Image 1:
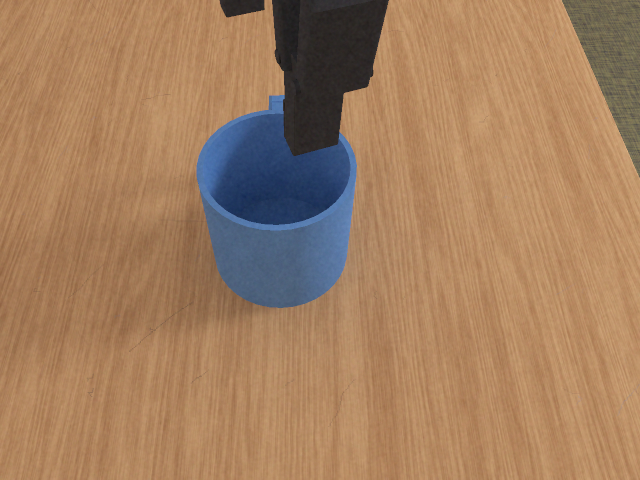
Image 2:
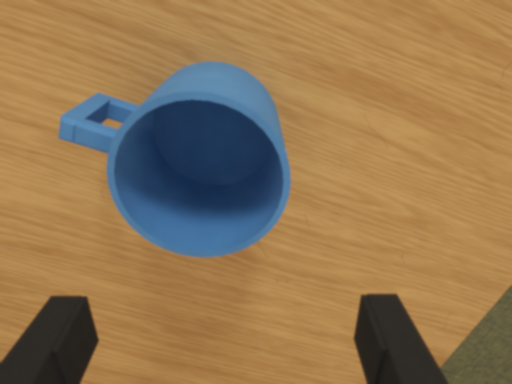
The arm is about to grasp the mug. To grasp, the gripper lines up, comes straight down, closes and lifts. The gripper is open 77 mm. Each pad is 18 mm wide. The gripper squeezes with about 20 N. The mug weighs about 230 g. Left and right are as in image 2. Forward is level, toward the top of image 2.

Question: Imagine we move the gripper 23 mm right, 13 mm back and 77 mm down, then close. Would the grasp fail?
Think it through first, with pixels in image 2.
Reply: Open fingertips: [203, 218] and [360, 218]
Their height above the table: 86 mm
Way in: clear.
Between the pads: nothing. They close 3 mm short of it.
Answer: Yes

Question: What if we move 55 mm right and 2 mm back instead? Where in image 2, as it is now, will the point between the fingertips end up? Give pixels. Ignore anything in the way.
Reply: [410, 321]

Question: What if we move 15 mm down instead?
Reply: [228, 282]

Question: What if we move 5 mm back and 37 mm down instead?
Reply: [232, 256]

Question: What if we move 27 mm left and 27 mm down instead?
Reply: [152, 261]

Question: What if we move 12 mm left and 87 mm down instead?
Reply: [213, 185]

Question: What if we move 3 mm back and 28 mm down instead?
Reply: [230, 266]

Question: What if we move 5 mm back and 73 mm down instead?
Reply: [235, 207]
